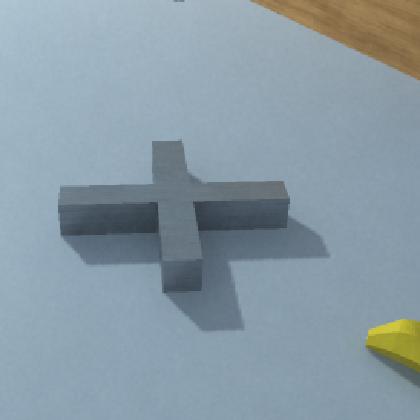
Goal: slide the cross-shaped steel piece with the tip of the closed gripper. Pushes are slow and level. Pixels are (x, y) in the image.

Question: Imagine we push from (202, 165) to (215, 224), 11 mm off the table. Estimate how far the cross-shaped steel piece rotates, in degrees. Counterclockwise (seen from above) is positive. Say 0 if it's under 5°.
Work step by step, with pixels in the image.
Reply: In the image, it goes mostly down.
The center of mass is at (173, 207).
The push's line passes right of the center of mass.
Pushing down, right of the center of mass, turns it clockwise.
Answer: -27
